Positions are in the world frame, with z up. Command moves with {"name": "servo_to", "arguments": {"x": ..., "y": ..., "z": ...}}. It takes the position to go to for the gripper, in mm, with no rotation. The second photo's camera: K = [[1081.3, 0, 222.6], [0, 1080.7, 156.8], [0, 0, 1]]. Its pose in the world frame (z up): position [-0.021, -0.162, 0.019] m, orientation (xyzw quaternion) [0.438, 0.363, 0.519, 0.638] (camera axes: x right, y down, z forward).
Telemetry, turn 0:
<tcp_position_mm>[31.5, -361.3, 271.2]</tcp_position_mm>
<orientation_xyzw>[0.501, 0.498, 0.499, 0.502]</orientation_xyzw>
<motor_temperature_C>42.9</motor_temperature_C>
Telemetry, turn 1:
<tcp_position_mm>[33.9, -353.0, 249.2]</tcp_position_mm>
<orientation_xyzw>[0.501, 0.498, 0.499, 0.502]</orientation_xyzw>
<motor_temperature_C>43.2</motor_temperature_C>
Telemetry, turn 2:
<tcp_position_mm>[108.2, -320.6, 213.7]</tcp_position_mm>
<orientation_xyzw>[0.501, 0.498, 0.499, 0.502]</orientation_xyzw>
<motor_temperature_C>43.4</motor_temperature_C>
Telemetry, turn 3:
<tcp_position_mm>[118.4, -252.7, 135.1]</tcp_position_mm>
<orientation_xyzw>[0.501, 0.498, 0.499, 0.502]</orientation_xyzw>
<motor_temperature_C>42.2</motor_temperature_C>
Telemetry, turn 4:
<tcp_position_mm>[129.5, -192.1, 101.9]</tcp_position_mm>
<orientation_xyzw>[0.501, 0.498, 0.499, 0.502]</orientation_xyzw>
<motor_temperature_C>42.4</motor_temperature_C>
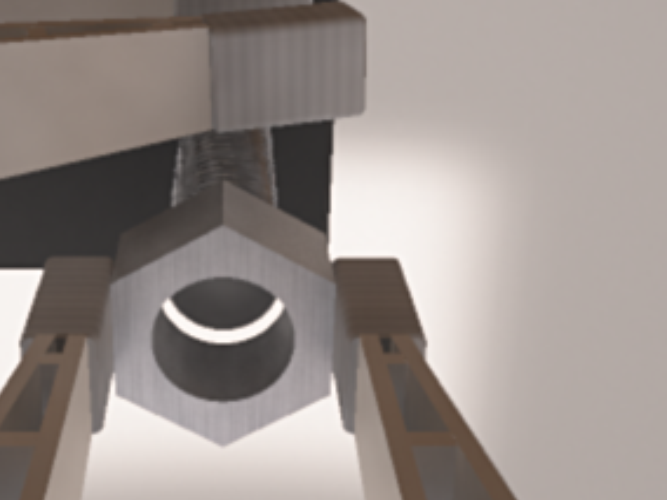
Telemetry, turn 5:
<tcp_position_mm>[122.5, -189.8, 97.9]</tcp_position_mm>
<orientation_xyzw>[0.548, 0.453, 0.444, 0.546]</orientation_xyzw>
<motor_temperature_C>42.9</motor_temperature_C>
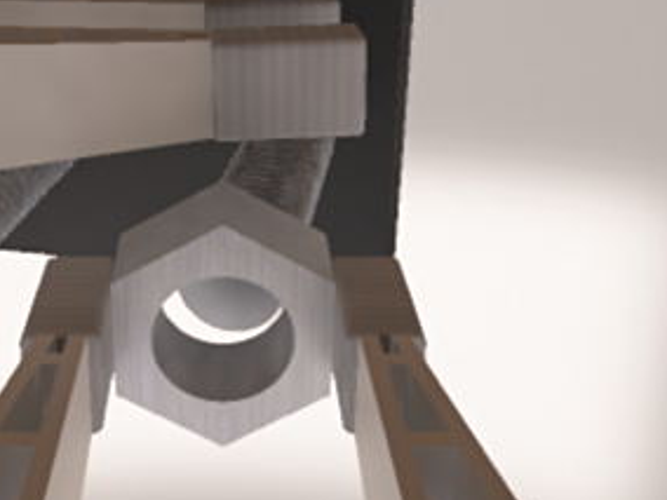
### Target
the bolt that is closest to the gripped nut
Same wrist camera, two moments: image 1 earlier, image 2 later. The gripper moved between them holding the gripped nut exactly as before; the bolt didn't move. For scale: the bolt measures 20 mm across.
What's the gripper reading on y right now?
-189.8
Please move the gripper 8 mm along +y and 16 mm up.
{"name": "servo_to", "arguments": {"x": 122.5, "y": -181.8, "z": 113.9}}
